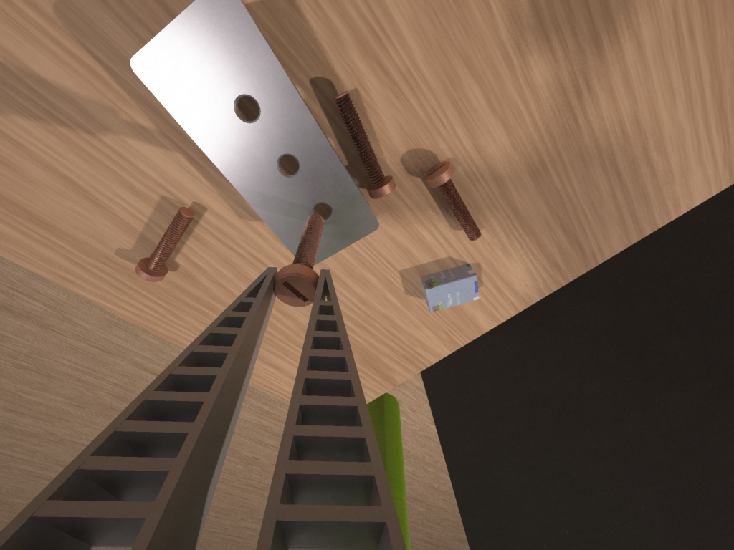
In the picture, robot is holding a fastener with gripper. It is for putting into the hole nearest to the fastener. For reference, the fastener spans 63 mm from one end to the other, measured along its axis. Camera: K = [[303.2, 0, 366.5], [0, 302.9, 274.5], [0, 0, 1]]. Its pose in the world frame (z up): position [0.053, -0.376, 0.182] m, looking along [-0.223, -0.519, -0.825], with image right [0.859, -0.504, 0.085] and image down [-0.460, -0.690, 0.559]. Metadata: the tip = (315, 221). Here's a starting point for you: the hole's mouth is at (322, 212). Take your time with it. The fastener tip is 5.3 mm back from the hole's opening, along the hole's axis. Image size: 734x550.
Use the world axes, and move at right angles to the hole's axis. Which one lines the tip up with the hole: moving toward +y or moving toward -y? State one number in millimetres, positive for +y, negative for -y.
0.8
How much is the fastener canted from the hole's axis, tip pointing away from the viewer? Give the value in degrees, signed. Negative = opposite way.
-4
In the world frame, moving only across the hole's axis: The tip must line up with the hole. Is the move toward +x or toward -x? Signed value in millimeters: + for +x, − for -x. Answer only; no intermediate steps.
5.0
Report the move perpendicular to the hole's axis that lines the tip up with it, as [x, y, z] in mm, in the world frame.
[5.0, 0.8, 0.0]
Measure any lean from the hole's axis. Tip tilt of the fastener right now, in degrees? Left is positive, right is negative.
-4°
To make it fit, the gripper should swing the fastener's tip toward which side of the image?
Left
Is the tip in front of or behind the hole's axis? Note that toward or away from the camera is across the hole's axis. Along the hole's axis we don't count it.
Behind
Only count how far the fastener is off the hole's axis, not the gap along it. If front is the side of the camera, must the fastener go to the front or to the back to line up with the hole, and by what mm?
To the front, 3.9 mm.
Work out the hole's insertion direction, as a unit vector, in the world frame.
[0.00, 0.00, -1.00]
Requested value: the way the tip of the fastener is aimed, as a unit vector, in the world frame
[0.10, 0.01, -0.99]
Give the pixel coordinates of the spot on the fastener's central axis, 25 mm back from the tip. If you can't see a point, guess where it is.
(309, 243)
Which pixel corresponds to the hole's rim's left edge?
(313, 210)
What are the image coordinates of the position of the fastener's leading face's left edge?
(307, 219)
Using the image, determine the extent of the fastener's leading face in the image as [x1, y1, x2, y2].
[307, 213, 324, 228]
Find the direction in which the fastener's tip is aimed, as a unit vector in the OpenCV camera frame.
[0.00, -0.61, 0.79]
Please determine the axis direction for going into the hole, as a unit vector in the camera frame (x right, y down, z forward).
[-0.09, -0.56, 0.82]
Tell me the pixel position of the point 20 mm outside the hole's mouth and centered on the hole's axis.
(321, 226)
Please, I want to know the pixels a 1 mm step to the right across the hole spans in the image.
1.7
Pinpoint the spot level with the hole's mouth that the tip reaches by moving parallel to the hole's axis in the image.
(316, 217)
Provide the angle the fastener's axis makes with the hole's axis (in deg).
6
